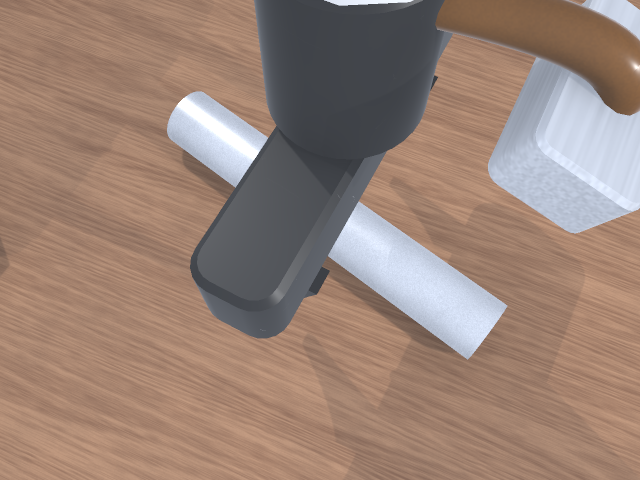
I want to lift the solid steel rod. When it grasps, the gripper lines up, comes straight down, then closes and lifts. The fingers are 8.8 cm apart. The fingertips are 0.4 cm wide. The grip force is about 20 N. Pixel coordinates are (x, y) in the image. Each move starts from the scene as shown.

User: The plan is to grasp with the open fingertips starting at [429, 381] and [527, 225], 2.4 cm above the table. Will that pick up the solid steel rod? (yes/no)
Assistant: no

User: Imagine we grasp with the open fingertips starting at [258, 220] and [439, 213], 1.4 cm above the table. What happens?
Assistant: It slips out of the fingers as they lift.

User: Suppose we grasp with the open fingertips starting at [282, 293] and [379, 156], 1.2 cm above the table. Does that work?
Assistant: Yes.
